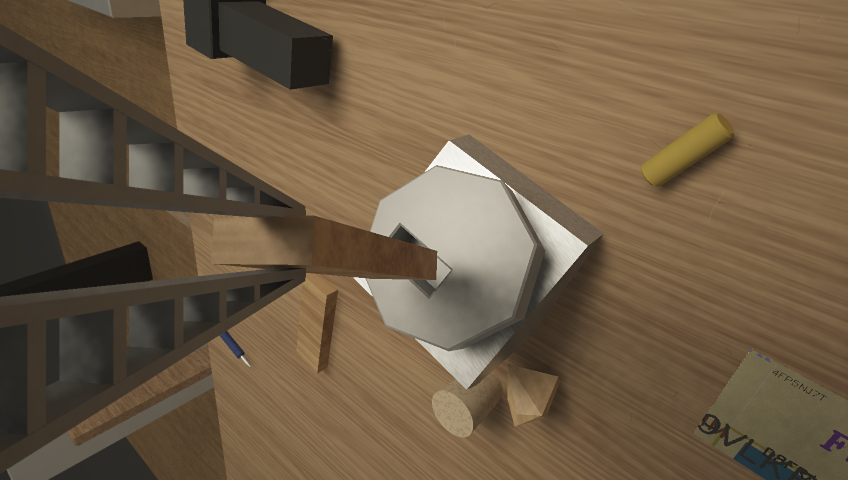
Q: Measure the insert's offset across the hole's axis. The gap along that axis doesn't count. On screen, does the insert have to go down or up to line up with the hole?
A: Up

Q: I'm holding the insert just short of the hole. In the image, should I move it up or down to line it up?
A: up

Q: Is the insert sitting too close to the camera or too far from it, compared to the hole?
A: Too close

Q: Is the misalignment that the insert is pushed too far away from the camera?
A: No

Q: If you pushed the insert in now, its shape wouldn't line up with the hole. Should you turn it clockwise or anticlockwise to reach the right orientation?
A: Turn it clockwise.

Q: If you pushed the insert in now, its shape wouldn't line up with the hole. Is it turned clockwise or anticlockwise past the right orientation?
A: It's turned anticlockwise past it.

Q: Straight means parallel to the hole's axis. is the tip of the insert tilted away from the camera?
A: yes

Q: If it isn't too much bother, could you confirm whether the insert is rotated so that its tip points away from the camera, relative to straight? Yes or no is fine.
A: Yes
